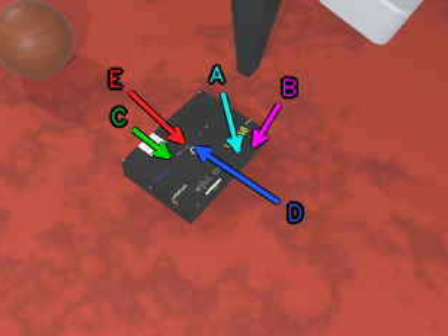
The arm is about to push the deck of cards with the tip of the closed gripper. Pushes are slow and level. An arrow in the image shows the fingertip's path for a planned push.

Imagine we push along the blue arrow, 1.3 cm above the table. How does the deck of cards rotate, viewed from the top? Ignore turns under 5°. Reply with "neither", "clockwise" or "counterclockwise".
neither
